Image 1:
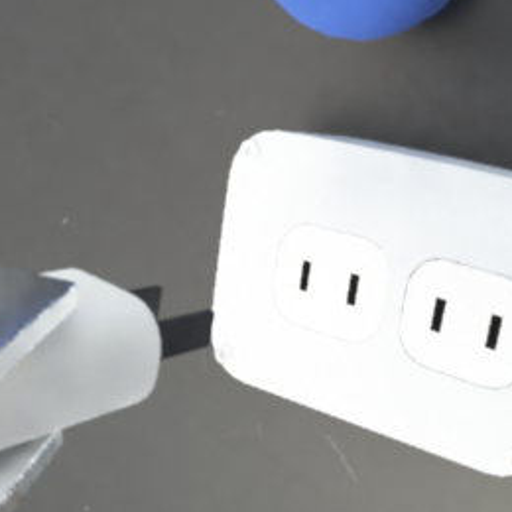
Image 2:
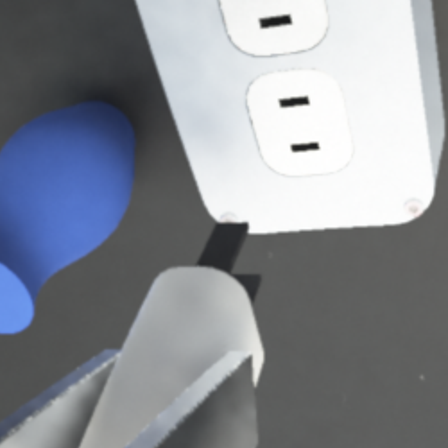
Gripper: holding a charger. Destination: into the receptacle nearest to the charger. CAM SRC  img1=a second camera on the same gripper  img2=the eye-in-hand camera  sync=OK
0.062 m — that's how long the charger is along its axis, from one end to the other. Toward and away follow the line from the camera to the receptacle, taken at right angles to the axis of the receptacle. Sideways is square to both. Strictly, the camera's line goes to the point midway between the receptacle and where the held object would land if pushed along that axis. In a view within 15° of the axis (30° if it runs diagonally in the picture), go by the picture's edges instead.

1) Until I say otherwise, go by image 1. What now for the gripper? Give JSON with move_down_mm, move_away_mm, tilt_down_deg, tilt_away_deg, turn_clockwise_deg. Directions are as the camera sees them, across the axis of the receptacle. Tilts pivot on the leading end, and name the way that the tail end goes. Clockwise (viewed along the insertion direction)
{"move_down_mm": -0.1, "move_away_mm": 0.2, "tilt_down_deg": 0, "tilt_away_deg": 0, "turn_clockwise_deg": -6}

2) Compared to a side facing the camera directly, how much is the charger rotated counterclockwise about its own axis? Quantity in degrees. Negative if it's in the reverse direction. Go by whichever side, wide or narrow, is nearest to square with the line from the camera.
-30

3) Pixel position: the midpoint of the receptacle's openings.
(328, 282)

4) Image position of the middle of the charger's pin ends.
(184, 314)

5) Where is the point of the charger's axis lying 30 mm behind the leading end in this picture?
(52, 346)

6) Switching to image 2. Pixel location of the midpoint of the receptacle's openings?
(299, 124)

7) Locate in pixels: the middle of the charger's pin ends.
(240, 250)

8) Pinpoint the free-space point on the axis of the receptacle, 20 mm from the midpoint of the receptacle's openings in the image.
(277, 170)

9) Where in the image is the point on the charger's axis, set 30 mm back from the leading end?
(192, 368)

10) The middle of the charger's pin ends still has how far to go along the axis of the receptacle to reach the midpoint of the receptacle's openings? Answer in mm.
48 mm

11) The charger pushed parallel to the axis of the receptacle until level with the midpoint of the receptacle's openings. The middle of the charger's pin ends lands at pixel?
(299, 124)

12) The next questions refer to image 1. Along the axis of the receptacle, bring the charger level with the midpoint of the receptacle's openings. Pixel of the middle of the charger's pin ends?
(329, 283)
